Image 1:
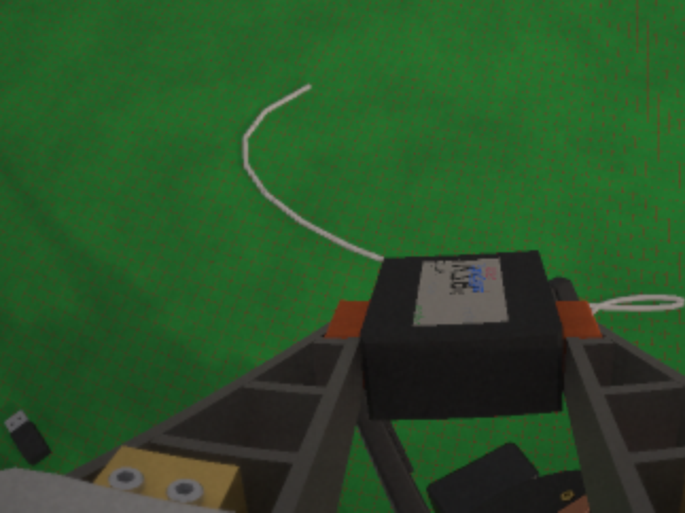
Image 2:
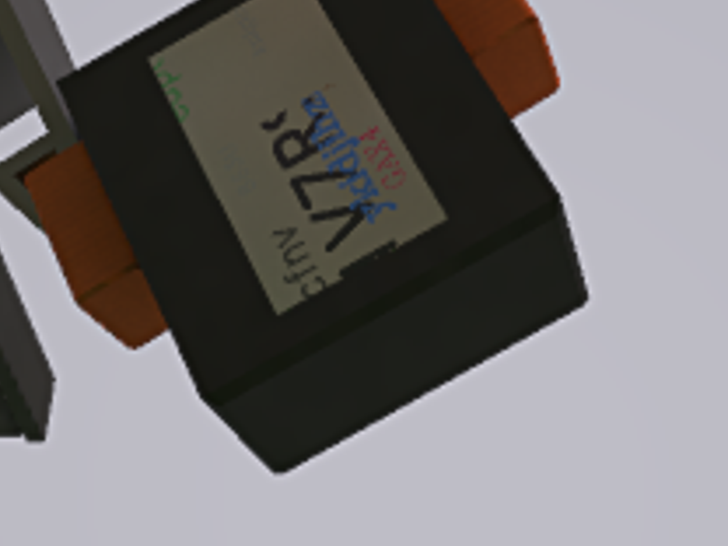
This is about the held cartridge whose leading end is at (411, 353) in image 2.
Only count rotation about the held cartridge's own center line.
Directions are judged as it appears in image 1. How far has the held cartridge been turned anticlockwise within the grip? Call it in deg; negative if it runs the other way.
3.1

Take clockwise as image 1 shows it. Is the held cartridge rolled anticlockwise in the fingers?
yes

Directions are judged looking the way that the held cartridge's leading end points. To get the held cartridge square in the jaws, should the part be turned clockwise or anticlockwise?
clockwise

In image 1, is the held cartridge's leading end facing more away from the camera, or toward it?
away
